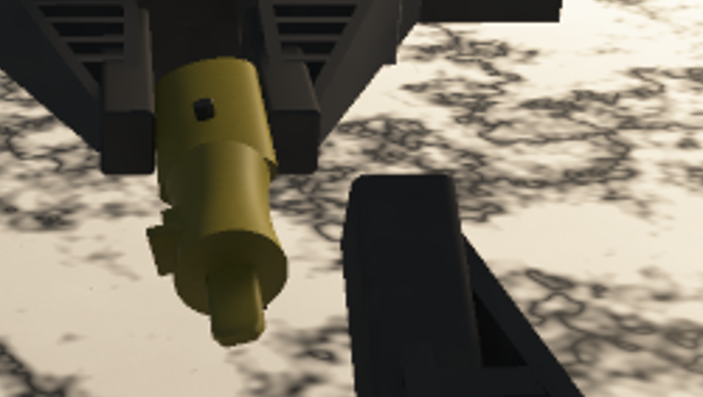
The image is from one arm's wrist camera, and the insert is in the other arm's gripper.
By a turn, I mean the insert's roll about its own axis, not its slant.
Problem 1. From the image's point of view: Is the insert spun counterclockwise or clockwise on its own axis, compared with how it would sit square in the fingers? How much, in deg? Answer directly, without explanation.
Counterclockwise, 14.9 degrees
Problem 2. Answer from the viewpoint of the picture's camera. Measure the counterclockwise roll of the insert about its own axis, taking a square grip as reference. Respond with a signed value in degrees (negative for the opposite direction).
14.9
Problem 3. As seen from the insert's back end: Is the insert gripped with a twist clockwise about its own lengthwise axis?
Yes
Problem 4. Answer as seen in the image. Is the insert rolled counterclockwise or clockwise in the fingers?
Counterclockwise
